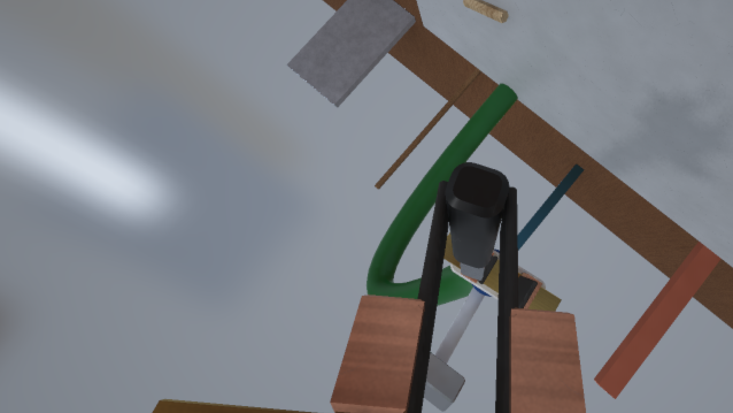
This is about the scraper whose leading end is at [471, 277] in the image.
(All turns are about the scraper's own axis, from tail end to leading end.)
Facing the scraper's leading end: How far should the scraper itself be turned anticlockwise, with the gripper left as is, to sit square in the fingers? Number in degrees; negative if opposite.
-14

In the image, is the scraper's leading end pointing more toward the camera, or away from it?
Away
